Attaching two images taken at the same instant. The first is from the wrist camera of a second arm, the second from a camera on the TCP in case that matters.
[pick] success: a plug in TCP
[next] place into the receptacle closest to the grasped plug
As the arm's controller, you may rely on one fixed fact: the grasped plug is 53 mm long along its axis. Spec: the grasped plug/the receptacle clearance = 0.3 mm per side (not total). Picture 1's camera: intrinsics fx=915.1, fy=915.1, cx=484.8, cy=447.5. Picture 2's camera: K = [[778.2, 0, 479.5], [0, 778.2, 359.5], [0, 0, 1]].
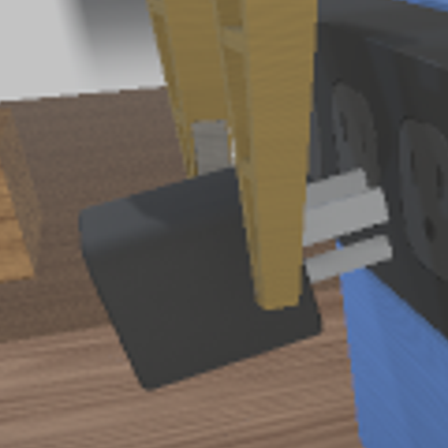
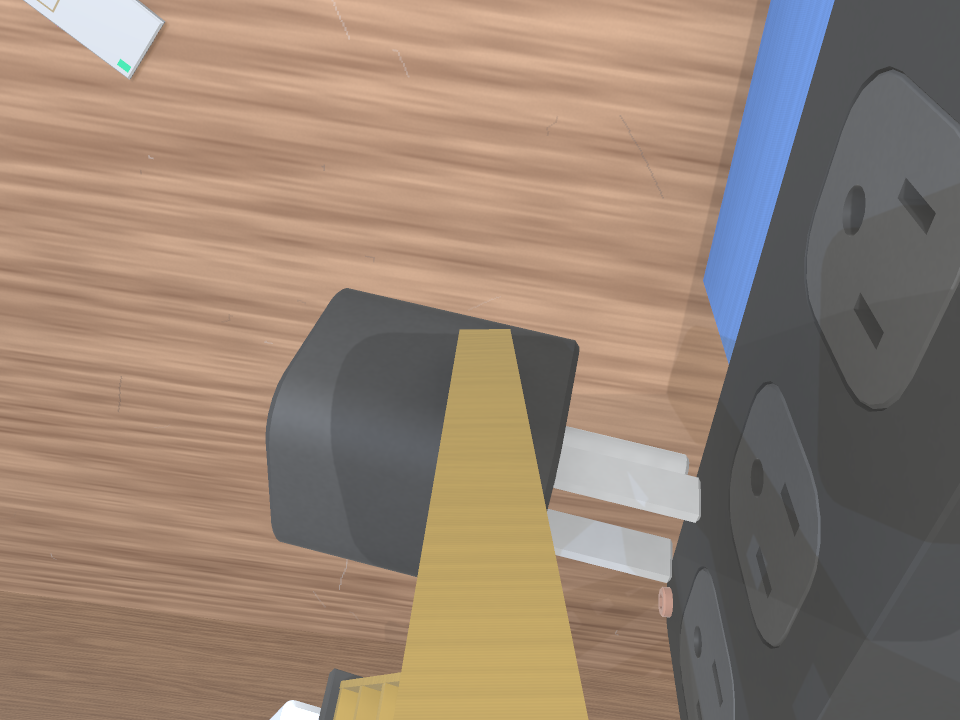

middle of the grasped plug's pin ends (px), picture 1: (382, 218)
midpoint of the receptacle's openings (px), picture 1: (427, 201)
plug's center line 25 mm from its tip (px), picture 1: (259, 256)
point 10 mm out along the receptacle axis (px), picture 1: (381, 209)
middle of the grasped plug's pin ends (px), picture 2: (685, 502)
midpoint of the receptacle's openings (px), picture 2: (766, 510)
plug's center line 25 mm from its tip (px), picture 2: (505, 459)
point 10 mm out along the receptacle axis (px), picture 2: (691, 506)
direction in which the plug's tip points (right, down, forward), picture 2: [0.97, 0.23, -0.08]
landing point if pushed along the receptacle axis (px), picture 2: (762, 507)
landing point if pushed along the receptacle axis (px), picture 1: (430, 209)
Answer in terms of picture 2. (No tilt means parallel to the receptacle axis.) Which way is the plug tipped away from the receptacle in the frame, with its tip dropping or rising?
dropping
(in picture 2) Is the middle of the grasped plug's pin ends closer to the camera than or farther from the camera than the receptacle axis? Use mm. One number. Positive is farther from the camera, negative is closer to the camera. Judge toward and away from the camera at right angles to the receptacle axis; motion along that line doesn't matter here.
1.7
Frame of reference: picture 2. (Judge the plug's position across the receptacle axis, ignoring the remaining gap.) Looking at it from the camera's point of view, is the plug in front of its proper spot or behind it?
behind
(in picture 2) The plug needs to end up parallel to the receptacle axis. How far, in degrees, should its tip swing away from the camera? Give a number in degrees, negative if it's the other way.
1
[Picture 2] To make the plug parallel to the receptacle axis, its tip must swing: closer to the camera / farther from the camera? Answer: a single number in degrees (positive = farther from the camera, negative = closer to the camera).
1
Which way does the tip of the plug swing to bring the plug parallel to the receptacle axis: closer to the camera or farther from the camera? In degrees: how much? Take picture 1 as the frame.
8 deg farther
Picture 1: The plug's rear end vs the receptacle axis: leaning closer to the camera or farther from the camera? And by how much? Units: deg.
8 deg farther
